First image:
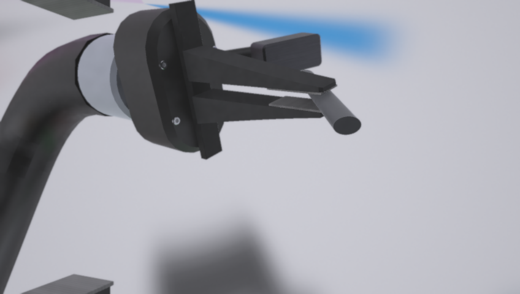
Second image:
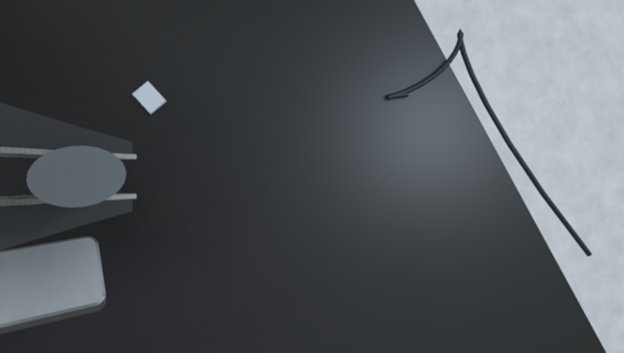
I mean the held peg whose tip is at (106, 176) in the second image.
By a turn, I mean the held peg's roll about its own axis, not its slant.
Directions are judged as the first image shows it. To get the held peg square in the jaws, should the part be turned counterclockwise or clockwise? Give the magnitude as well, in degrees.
6° counterclockwise
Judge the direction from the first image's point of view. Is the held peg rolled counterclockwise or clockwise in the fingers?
Clockwise
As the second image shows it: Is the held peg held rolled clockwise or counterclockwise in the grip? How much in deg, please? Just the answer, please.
6° counterclockwise
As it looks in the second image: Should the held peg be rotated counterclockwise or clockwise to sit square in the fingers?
Clockwise
